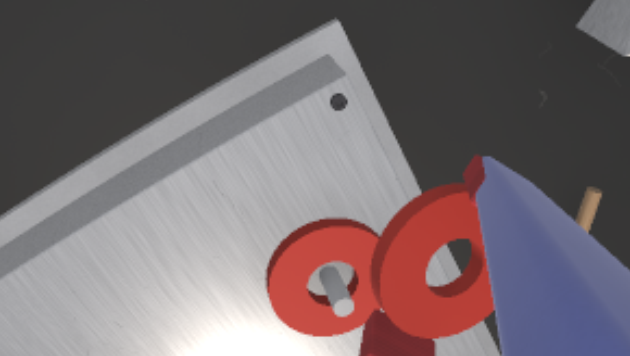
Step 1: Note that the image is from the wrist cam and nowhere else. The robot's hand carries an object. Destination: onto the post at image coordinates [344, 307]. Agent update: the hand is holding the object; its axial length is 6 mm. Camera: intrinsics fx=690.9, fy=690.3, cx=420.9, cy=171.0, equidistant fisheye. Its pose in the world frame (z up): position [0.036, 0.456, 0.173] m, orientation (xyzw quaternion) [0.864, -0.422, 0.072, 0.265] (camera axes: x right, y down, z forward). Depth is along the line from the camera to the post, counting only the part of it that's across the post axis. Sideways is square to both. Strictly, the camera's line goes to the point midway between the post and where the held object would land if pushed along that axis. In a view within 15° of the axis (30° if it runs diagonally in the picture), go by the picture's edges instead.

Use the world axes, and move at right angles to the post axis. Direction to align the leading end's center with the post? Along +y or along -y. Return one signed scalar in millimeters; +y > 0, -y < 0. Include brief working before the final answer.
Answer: Move right ≈ -28.8 mm, along [0.91, -0.41, 0.00]
Move farther from the camera ≈ 16.1 mm, along [-0.41, -0.91, 0.00]
y: -28.8 × -0.41 + 16.1 × -0.91 = -2.8 mm
So: -2.8

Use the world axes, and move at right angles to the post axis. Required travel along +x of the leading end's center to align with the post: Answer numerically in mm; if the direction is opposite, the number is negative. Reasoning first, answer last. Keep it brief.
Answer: Move right ≈ -28.8 mm, along [0.91, -0.41, 0.00]
Move farther from the camera ≈ 16.1 mm, along [-0.41, -0.91, 0.00]
x: -28.8 × 0.91 + 16.1 × -0.41 = -32.8 mm
So: -32.8

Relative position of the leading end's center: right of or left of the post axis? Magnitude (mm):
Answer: 28.8 mm right

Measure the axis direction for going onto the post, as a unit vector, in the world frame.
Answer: [0.00, 0.00, -1.00]

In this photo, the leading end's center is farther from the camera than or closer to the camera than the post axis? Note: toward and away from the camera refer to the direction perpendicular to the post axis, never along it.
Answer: closer

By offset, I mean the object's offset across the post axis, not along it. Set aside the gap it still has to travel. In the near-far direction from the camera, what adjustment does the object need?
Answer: Move it farther from the camera.

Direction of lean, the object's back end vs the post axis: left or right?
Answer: right

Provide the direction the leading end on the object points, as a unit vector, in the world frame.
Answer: [-0.10, 0.05, -0.99]

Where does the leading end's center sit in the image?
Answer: [444, 257]

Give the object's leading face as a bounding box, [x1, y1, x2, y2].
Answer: [370, 182, 511, 326]

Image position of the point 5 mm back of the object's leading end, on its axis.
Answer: [454, 267]

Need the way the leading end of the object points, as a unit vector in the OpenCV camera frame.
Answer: [-0.45, -0.34, 0.83]

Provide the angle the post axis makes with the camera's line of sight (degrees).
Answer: 38

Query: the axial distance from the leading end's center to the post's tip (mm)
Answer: 23.7
